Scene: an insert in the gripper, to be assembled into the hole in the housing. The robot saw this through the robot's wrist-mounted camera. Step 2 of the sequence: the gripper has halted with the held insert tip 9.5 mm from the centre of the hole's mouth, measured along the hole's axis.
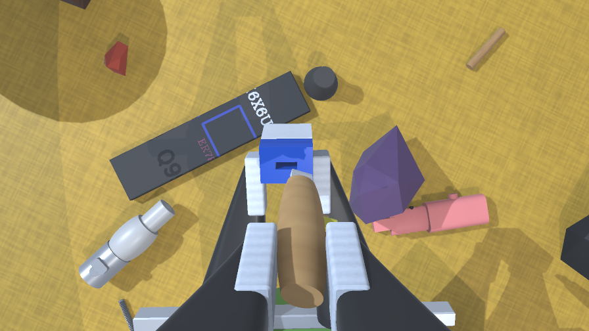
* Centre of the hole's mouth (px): [286, 165]
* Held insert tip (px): [301, 174]
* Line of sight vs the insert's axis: 24 degrees
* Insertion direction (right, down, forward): [0.01, -0.40, 0.92]
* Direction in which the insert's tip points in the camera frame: [0.01, -0.40, 0.92]
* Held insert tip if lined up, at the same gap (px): [285, 178]
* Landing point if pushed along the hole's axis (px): [301, 161]
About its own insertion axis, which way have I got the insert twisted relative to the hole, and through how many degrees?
Clockwise, through 18 degrees.
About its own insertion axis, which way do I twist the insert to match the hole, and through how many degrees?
Counterclockwise, through 18 degrees.
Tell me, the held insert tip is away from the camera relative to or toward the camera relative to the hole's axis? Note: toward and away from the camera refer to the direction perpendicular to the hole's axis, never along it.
Toward
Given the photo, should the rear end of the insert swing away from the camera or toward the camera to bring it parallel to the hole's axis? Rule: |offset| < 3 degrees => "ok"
ok
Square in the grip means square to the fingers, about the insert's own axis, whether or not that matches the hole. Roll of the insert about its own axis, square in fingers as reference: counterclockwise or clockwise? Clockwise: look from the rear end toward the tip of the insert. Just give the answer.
Clockwise
